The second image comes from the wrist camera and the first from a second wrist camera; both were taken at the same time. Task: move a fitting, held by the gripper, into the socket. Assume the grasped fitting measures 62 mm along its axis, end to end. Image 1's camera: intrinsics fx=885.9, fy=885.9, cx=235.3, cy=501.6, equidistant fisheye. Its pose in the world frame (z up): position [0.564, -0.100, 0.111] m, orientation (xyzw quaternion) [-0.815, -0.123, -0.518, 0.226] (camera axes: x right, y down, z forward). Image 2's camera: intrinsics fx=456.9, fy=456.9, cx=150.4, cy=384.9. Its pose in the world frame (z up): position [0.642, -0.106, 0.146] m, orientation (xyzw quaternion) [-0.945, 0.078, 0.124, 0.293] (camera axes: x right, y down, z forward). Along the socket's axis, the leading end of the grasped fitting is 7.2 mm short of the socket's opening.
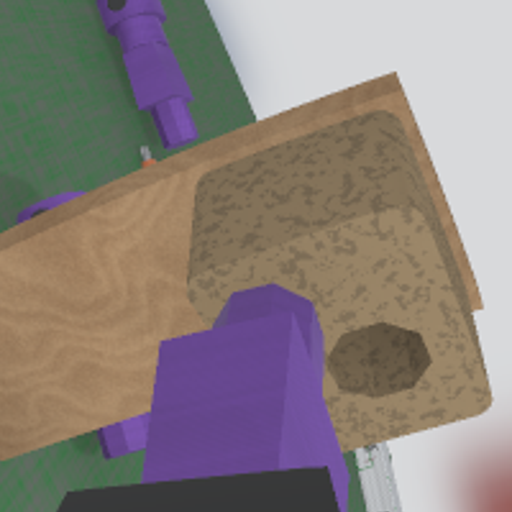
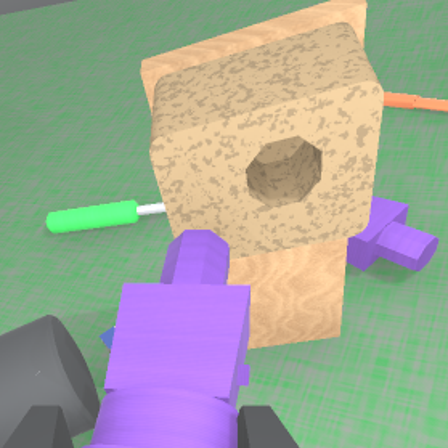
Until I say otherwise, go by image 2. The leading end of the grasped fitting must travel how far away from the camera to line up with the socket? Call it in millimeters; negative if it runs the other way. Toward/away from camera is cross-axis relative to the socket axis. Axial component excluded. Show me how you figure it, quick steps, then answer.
Image 2: leading end at (199, 252), socket at (283, 174)
Image 1: leading end at (268, 327), socket at (378, 361)
Let g be the gap along the axis, d the offset away from image 2's camera, and s the offset to the right in image 2
s ≈ -17.6 mm
In image 2 it looks 9.2 mm out along the axis: 0.56 g + 0.82 d + 0.13 s = 9.2
In image 1 it looks -12.5 mm across the axis (right is positive): -0.98 d + 0.2 s = -12.5
Solving: g = 7.1 mm, d = 9.2 mm
Answer: -9.2

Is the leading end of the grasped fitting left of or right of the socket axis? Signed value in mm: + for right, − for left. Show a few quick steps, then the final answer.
Leading end at (199, 252), socket at (283, 174)
Gap along the axis ≈ 7.2 mm
Pushed straight in, it lands at (199, 229)
Its miss has a component of 89.6 px left
Scale that way ≈ 5.08 px/mm
Offset = 89.6 / 5.08 = 17.6 mm
Answer: -17.6

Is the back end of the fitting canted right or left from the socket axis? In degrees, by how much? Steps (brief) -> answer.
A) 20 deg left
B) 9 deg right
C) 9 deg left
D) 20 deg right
Leading end at (199, 252)
30 mm back along its center line: (176, 373)
If it were straight, that would be at (202, 371)
The difference has a component of 26.4 px left
At about 5.77 px/mm, that's 26.4 / 5.77 = 4.6 mm
Its back end leans asin(4.6 / 30) = 9° that way, so its leading end points right
Answer: C
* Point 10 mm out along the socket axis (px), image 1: (385, 416)
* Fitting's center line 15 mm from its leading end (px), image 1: (260, 407)
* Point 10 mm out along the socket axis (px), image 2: (290, 207)
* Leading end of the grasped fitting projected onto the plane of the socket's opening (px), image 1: (268, 288)

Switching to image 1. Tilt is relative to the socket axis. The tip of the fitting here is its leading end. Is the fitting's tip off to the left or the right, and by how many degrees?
The right, 3°

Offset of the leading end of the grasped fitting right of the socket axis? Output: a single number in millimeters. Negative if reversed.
-13.7
